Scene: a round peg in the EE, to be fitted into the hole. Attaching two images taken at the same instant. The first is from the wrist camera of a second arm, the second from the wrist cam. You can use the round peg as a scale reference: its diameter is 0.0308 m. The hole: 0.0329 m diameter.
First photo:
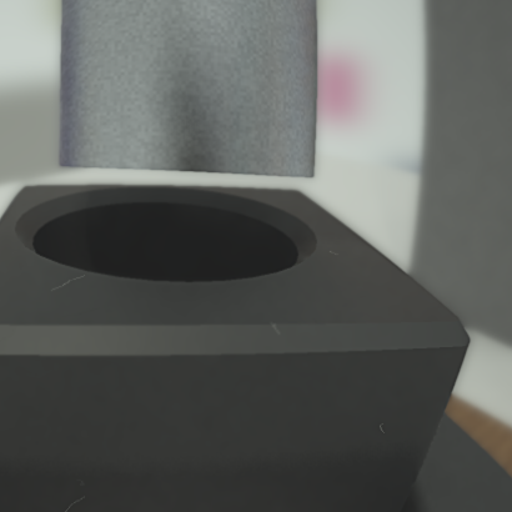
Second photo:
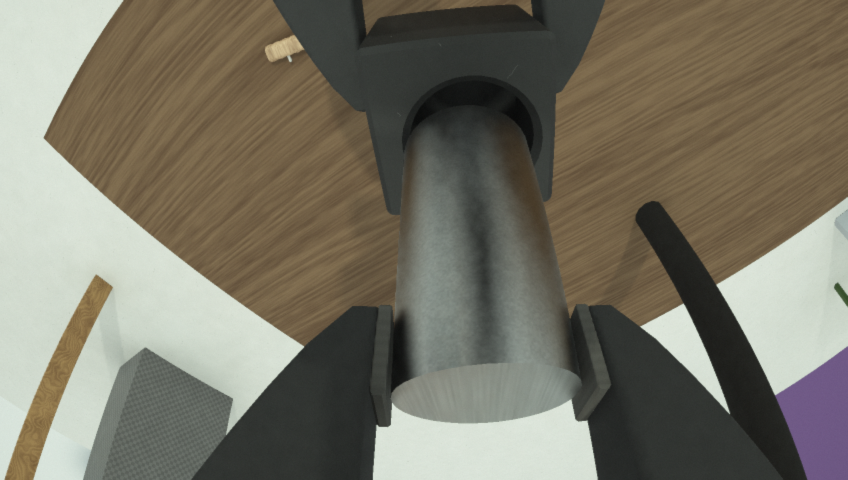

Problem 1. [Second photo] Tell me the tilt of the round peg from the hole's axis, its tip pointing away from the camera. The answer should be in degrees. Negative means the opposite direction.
-10
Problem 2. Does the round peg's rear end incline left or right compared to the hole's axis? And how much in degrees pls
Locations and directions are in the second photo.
2° left
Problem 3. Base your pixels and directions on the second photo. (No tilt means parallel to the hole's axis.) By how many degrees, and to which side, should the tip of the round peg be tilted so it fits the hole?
2° to the left
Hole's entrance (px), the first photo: [166, 221]
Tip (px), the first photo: [186, 168]
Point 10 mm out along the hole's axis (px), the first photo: [169, 140]
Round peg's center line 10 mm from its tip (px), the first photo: [188, 87]
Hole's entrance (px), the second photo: [473, 142]
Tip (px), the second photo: [466, 157]
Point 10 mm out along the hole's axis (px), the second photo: [476, 161]
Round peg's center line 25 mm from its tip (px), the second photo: [474, 235]
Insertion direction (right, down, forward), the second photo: [0.01, -0.65, 0.76]
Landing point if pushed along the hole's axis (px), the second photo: [464, 145]
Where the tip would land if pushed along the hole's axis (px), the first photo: [184, 220]
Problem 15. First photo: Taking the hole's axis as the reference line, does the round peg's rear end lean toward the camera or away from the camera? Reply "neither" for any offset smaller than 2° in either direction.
Away
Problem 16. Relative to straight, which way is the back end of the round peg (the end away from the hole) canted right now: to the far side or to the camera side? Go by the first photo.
Far side
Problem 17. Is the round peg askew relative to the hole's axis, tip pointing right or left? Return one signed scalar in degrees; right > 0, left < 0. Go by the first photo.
0
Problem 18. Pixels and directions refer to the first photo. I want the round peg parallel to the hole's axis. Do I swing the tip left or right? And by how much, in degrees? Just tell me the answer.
0°
